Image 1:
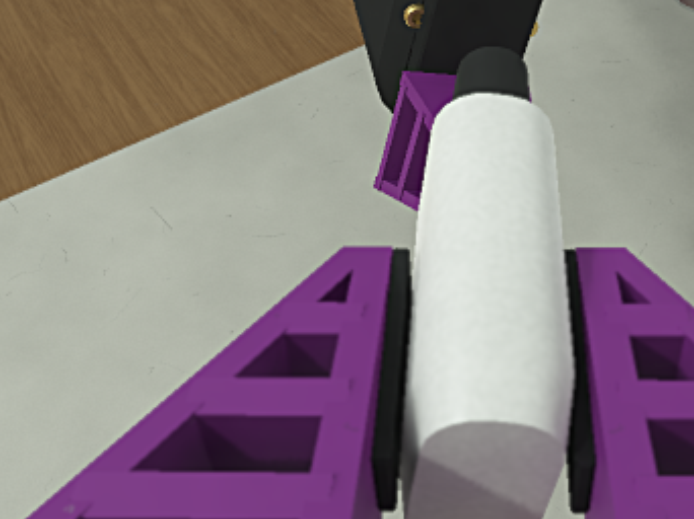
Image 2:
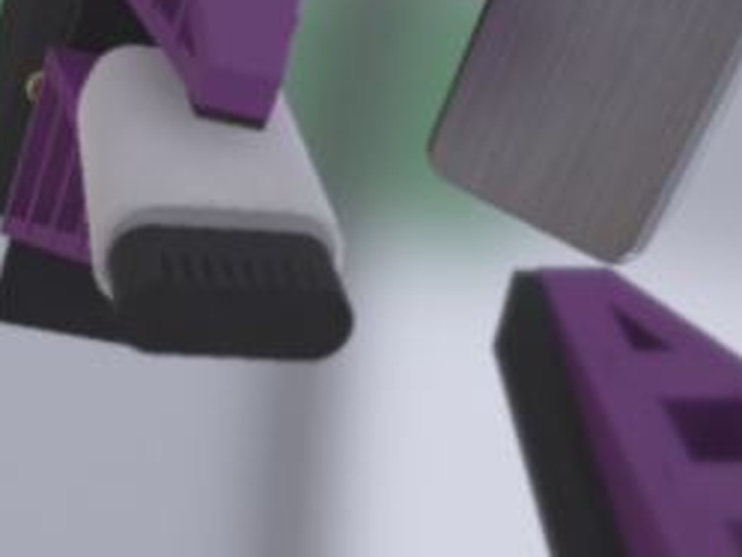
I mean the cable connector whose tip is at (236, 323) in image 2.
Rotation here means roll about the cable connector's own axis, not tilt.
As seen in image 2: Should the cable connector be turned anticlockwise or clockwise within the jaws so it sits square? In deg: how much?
9° clockwise
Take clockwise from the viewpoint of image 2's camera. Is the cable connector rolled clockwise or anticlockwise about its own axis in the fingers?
Anticlockwise
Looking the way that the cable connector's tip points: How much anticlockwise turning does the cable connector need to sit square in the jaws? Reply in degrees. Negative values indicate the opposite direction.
9
